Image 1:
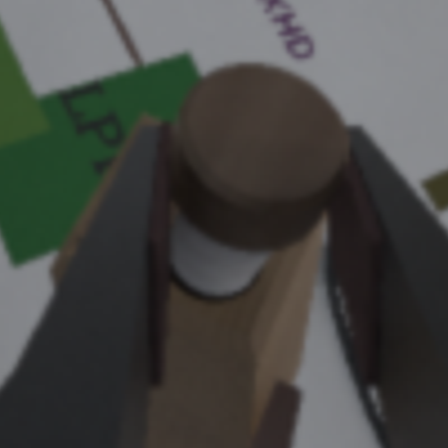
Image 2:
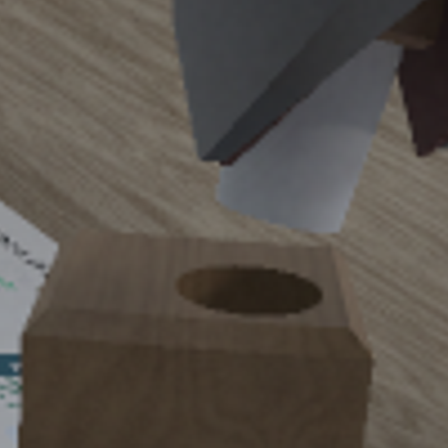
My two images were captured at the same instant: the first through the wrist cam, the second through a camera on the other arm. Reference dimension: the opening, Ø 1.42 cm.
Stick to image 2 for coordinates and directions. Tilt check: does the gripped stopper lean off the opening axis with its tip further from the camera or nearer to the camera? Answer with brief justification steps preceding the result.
If it were straight, the gripped stopper would be seen about 74° from end-on
It's seen about 80° from end-on
Its rear end leans 80 - 74 = 6° further from the camera, so its tip points nearer to the camera
Answer: nearer

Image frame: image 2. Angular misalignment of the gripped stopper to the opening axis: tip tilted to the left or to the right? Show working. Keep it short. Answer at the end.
Tip at (278, 213)
10 mm back along its center line: (306, 106)
If it were straight, that would be at (287, 105)
The difference has a component of 19.1 px to the right
At about 11.21 px/mm, that's 19.1 / 11.21 = 1.7 mm
Its rear end leans asin(1.7 / 10) = 10° that way, so its tip points to the left
Answer: left

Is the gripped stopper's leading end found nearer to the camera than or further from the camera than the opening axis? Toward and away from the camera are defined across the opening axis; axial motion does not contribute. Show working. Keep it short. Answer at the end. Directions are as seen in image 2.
Image 2: tip at (278, 213), opening at (249, 289)
Image 1: tip at (214, 251), opening at (213, 252)
Let g be the gap along the axis, d the offset away from image 2's camera, and s the offset to the right in image 2
s ≈ 2.1 mm
In image 2 it looks 7.1 mm out along the axis: 0.94 g + 0.33 d = 7.1
In image 1 it looks 0.2 mm out along the axis: 0.46 g + 0.8 d - 0.39 s = 0.2
Solving: g = 8.9 mm, d = -3.8 mm
Answer: nearer

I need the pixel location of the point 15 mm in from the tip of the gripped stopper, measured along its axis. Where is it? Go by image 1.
(240, 190)

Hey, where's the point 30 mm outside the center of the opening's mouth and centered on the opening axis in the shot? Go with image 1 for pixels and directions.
(215, 129)

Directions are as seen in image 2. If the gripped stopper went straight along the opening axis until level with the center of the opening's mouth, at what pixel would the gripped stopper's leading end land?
(270, 305)

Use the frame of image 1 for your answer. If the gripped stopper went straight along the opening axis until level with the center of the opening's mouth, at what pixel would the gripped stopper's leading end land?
(214, 283)

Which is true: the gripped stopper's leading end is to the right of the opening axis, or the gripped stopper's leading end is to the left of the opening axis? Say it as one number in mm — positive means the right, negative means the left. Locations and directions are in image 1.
0.1
